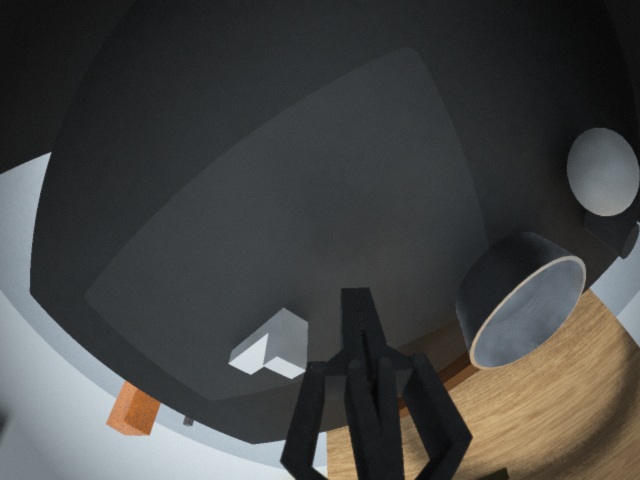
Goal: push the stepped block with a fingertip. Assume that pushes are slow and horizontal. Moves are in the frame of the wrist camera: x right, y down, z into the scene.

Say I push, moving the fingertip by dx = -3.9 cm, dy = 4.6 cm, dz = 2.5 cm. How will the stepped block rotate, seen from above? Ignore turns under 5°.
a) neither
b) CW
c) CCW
a

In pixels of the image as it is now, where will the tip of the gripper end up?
[292, 356]

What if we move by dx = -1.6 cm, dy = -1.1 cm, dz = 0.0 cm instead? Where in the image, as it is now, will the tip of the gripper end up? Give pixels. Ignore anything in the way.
[326, 284]

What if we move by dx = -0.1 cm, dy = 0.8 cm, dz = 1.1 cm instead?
[349, 311]

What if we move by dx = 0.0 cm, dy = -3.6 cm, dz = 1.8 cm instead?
[350, 240]
